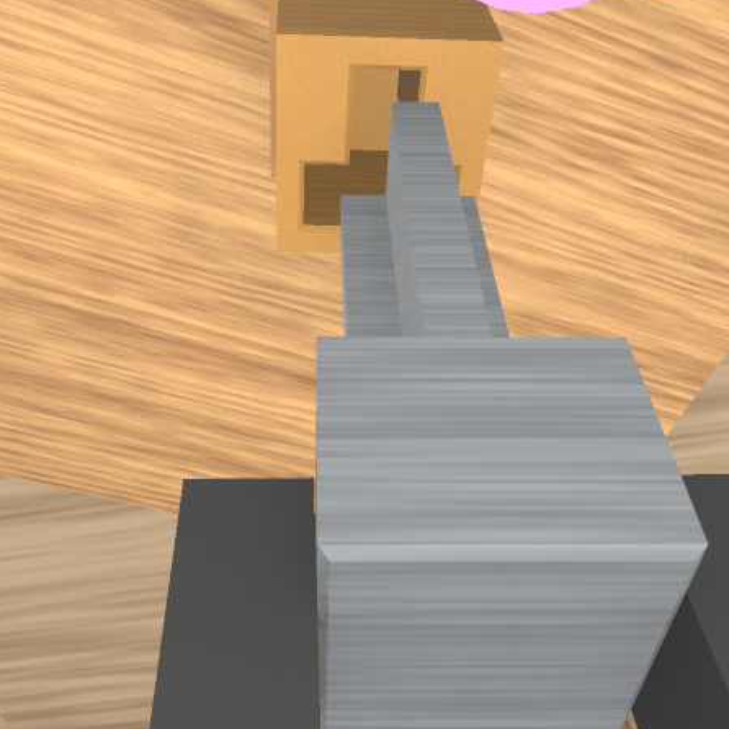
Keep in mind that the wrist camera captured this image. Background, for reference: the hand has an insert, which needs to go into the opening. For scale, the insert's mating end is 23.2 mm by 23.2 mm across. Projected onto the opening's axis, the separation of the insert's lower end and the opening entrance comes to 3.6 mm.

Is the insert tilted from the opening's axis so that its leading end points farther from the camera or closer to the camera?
closer
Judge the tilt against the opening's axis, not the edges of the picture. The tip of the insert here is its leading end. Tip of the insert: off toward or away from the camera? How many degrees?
Toward, 1.8°
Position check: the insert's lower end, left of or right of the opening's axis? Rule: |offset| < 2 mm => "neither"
right
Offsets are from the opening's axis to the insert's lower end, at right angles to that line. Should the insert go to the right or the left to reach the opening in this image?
The left
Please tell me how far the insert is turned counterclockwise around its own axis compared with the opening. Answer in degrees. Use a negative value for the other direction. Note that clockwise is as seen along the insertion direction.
+1.5
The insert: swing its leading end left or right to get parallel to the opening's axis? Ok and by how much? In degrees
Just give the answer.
0.9° left
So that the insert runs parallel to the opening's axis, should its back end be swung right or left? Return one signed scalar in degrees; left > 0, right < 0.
-0.9
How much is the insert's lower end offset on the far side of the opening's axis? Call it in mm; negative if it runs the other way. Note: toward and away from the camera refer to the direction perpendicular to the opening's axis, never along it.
+2.8
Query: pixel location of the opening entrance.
(381, 154)
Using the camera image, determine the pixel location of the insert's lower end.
(409, 173)
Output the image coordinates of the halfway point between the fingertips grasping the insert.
(464, 543)
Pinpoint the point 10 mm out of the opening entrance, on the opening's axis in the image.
(385, 179)
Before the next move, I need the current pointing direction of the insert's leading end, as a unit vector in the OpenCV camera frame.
[-0.01, -0.75, 0.66]
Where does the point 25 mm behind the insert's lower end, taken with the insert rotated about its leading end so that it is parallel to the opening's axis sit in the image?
(423, 242)
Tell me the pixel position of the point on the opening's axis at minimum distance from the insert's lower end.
(382, 163)
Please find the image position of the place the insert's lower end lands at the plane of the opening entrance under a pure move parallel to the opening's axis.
(407, 165)
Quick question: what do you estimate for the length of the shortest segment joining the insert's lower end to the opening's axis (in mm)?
5.0
